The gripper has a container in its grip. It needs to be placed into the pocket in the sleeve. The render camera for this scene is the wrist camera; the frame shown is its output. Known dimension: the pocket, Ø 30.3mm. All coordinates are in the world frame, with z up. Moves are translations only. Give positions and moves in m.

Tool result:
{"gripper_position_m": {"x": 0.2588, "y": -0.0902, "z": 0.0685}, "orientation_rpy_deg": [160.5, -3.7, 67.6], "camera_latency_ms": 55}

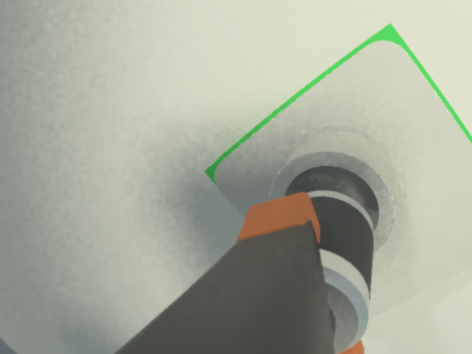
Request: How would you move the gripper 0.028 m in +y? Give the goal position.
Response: {"x": 0.2588, "y": -0.0622, "z": 0.0685}
